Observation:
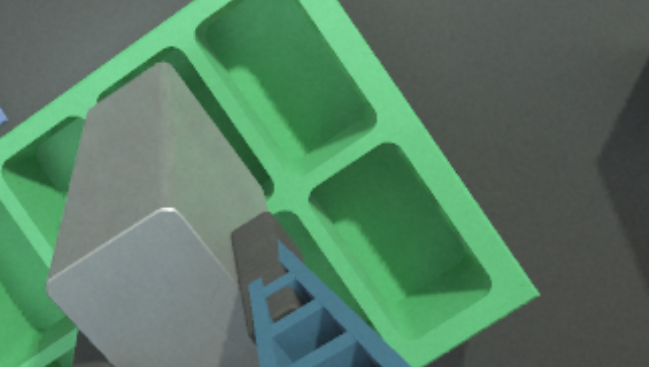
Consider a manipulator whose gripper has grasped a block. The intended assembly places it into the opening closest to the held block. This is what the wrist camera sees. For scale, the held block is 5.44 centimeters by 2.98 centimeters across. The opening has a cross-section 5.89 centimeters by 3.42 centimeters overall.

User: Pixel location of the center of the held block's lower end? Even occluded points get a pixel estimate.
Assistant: (177, 155)

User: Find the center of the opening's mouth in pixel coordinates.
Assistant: (184, 145)

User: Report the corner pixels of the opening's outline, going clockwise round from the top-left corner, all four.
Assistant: (89, 100), (175, 39), (280, 191), (193, 249)

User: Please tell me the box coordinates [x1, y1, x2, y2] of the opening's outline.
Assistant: [89, 39, 280, 249]

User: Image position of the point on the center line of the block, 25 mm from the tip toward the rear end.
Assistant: (179, 194)

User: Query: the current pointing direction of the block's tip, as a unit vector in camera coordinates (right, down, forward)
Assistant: [-0.08, -0.35, 0.93]

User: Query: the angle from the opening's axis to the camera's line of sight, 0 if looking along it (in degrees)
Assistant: 11.3

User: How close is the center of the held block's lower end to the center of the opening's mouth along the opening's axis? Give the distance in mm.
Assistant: Unclear from nearly end-on: about 0 to 23 mm. A look from the side would settle it.

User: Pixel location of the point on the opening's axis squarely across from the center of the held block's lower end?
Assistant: (178, 153)

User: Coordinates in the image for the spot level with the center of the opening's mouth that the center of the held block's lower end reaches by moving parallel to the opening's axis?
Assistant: (183, 147)

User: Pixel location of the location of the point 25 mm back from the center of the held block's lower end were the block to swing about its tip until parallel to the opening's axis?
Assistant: (164, 170)

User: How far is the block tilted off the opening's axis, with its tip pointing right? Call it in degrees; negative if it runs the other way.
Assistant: -9.1

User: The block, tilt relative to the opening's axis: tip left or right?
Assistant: Left

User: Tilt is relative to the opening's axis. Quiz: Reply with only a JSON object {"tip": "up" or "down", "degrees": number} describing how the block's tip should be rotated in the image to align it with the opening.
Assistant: {"tip": "down", "degrees": 15.9}

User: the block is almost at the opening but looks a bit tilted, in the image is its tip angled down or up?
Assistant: its tip is angled up.

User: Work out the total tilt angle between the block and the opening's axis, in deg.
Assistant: 18.5
